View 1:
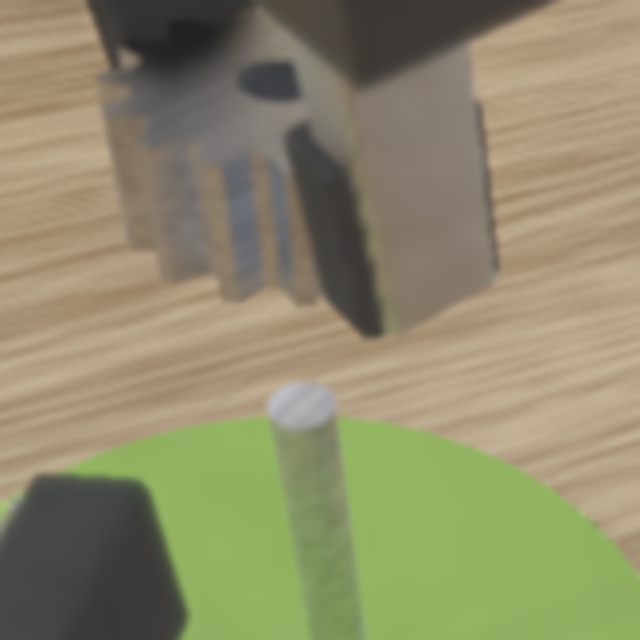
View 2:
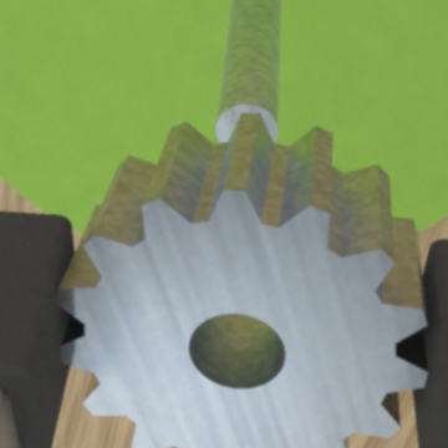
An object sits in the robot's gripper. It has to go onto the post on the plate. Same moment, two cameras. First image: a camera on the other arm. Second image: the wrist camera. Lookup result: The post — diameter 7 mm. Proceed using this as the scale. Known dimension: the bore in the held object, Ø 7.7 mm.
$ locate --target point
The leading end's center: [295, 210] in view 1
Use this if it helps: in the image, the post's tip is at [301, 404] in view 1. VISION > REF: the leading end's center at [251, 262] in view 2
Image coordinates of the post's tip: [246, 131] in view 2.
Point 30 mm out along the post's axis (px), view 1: [263, 162]
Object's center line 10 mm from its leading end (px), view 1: [285, 108]
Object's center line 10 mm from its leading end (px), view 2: [240, 332]
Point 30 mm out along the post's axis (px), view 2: [233, 312]
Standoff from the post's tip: 25 mm
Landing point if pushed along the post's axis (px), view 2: [259, 119]
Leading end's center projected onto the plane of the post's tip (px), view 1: [322, 405]
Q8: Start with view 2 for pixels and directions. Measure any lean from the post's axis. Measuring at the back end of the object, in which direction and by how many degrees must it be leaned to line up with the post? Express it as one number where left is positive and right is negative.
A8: -4°
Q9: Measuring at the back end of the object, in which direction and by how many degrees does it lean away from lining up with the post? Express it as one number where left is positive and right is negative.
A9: +4°
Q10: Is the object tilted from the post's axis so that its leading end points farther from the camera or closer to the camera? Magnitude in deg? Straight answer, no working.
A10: 4° farther
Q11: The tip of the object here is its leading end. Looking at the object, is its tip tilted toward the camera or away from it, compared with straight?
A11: away
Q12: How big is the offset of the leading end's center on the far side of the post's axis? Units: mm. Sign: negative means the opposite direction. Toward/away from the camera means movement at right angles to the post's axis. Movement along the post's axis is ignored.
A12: -2
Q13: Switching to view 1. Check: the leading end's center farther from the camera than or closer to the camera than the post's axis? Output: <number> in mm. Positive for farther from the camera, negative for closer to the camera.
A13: -1
